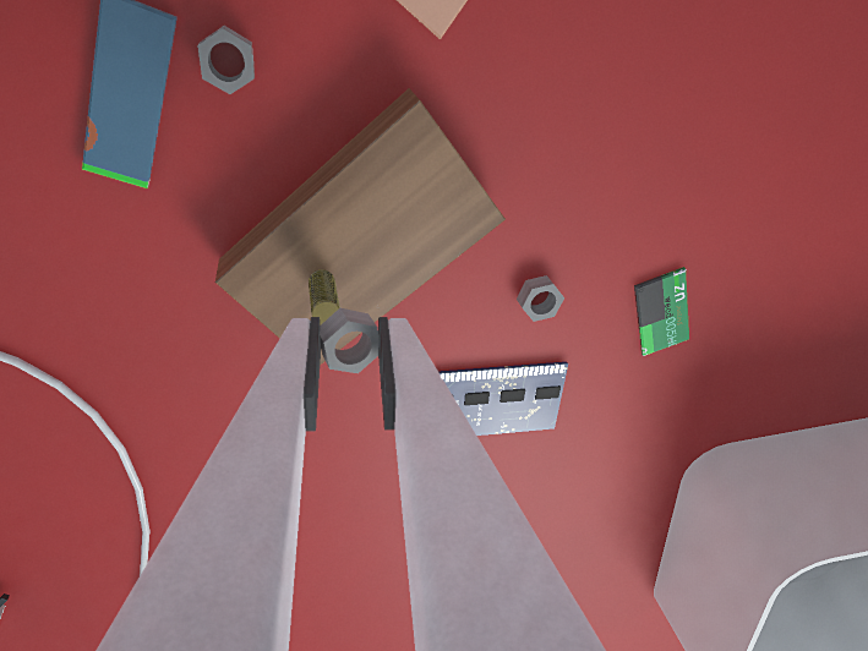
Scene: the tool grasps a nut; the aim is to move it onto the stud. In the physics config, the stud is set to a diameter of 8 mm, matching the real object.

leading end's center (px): (344, 333)
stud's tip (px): (326, 314)
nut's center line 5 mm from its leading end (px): (351, 344)
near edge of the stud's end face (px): (324, 301)
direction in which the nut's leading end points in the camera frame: [-0.34, -0.55, 0.76]
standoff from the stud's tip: 20 mm
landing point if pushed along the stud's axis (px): (338, 295)
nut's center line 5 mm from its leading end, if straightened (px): (346, 344)

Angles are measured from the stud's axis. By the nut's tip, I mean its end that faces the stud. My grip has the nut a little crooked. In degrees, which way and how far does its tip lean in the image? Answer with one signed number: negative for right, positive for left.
11°

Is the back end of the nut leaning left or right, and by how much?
Right, 11°

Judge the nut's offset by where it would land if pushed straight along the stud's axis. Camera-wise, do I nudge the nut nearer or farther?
farther

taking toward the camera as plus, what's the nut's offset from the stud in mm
+5 mm
